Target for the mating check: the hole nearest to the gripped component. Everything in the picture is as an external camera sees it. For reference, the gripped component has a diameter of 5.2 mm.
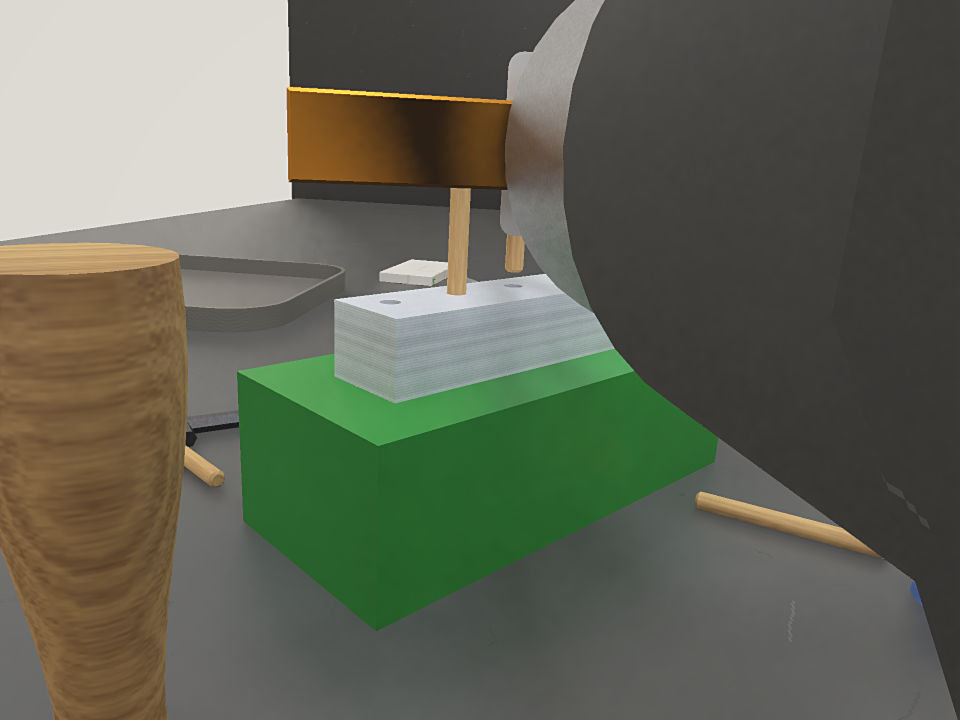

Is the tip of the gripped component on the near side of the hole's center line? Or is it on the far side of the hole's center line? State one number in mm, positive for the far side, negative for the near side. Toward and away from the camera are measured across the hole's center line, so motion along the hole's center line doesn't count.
0
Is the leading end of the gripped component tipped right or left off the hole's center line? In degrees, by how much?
0°
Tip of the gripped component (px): (513, 271)
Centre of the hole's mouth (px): (513, 285)
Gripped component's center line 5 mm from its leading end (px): (514, 254)
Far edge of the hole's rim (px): (513, 284)
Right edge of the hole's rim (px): (522, 286)
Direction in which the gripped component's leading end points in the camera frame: [-0.05, 0.96, 0.27]
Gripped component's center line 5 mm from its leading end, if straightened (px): (514, 254)
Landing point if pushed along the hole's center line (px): (512, 285)
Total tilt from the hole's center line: 0°
